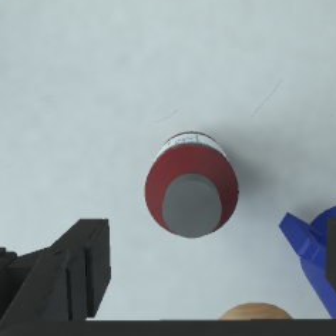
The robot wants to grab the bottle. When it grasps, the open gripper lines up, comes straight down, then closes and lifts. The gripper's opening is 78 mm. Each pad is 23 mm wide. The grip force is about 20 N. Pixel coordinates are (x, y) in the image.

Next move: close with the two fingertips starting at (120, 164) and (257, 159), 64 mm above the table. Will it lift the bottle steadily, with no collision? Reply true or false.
true
